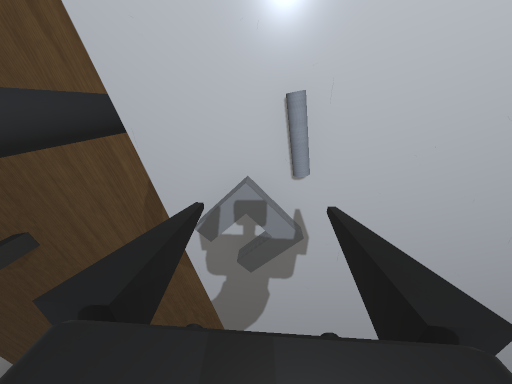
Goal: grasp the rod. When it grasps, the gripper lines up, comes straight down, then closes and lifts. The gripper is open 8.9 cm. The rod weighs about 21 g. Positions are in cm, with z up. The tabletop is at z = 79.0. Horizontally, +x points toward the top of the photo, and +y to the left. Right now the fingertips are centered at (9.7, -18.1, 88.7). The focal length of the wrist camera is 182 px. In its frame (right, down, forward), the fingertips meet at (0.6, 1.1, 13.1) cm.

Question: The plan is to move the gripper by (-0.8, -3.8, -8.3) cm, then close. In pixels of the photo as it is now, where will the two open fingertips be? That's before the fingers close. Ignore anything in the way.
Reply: (259, 176) and (338, 178)

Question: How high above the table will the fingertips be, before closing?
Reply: 1.3 cm

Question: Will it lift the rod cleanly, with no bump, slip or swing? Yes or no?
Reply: No

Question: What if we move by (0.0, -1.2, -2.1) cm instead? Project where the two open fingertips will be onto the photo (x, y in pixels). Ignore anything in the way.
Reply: (226, 192) and (334, 195)

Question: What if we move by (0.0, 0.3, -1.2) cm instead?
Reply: (204, 197) and (318, 201)
